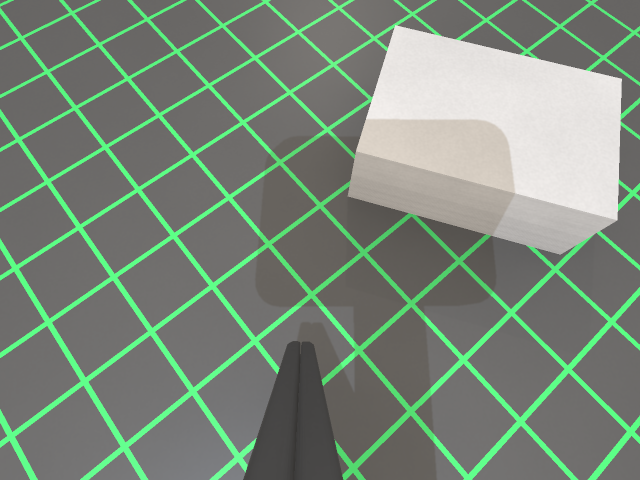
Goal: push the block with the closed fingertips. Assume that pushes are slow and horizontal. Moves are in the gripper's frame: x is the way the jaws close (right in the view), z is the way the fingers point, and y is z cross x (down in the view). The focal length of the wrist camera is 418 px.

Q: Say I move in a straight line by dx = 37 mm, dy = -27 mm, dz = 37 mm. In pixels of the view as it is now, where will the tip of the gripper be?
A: (453, 173)

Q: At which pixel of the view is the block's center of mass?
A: (478, 140)

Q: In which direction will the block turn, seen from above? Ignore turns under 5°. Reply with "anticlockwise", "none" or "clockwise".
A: none
